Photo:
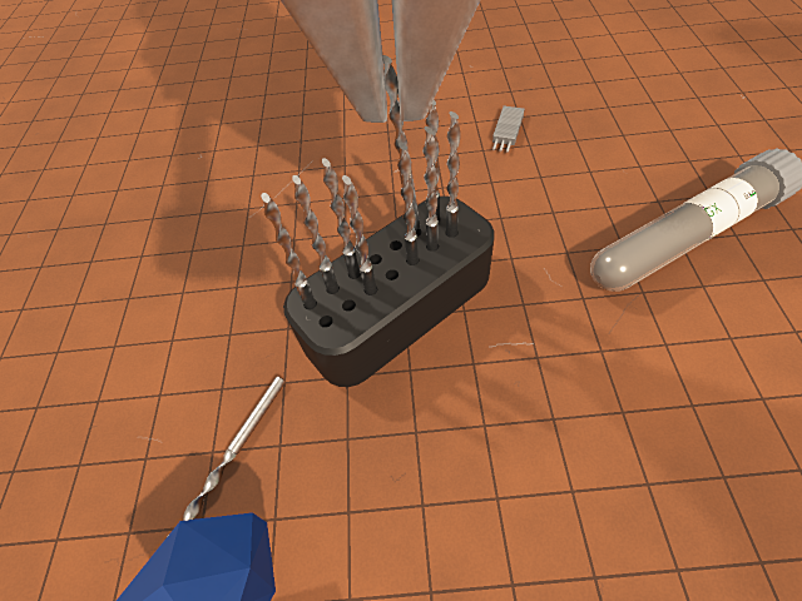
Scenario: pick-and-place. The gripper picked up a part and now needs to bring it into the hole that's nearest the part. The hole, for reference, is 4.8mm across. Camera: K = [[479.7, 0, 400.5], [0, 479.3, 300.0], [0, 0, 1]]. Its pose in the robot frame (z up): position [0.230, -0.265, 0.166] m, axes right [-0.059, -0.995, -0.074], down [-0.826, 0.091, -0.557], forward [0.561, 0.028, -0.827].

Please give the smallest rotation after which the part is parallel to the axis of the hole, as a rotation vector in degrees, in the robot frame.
[3, 3, 0]
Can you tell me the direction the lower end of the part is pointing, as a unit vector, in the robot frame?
[0.06, -0.06, -1.00]
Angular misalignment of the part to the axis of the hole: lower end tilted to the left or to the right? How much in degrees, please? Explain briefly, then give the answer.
Lower end at x=414, y=226
50 mm back along its center line: x=396, y=117
If it were straight, that would be at x=406, y=109
The difference has a component of 10.2 px to the left
At about 3.43 px/mm, that's 10.2 / 3.43 = 3.0 mm
Its top leans asin(3.0 / 50) = 3° that way, so its lower end points to the right
Final answer: Right, 3°
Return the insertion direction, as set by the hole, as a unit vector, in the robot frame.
[0.00, 0.00, -1.00]
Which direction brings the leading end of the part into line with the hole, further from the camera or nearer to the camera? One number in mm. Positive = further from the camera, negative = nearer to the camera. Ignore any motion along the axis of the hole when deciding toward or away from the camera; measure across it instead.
0.2
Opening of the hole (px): x=415, y=232
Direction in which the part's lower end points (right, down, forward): [0.13, 0.50, 0.86]
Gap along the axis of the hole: 3.4 mm
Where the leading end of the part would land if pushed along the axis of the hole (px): x=415, y=232
